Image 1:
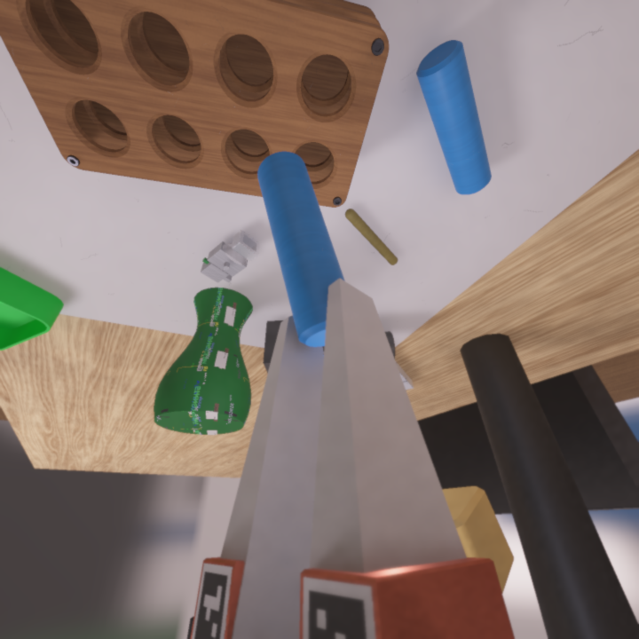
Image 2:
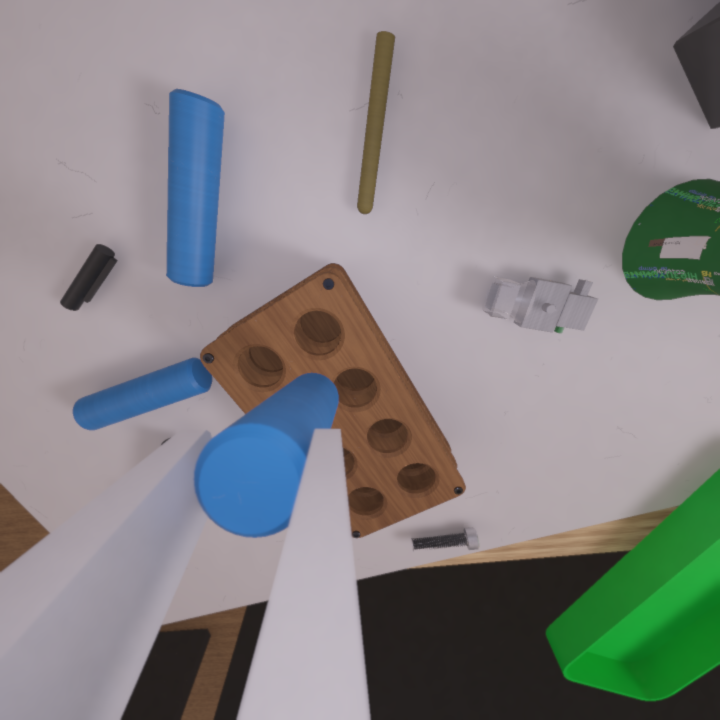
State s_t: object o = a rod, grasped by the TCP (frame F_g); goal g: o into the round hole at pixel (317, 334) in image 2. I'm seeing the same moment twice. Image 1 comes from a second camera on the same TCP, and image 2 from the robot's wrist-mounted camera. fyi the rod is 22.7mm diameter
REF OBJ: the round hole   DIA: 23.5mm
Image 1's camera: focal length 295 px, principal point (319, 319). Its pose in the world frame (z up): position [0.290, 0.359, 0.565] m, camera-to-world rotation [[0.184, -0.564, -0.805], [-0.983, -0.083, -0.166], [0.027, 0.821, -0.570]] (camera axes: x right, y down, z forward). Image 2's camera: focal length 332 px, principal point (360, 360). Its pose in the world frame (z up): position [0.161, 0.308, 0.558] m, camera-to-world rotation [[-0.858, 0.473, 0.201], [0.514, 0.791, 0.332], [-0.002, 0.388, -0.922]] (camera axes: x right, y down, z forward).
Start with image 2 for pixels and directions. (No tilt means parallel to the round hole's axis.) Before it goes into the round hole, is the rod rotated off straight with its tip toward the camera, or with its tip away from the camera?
It's rotated with its tip away from the camera.
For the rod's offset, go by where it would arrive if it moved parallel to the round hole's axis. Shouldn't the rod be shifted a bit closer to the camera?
Yes
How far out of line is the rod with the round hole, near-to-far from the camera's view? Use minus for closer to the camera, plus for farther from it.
+18.4 mm
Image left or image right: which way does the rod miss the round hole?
Image right
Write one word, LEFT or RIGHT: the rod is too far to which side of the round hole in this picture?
RIGHT
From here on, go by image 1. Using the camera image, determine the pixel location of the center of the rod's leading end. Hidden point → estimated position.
(281, 170)
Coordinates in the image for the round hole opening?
(313, 166)
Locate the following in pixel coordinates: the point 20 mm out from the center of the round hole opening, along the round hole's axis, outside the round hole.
(313, 186)
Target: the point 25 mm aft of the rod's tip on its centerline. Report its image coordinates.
(293, 211)
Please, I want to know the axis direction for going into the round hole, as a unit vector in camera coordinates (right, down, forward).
[-0.03, -0.82, 0.57]
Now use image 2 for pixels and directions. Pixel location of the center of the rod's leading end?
(313, 397)
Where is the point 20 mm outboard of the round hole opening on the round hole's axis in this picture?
(311, 349)
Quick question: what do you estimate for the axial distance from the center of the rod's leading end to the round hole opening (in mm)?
27.8
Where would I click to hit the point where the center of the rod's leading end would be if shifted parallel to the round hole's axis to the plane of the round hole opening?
(320, 371)
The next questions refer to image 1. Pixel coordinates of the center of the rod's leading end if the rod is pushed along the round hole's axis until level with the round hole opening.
(283, 142)
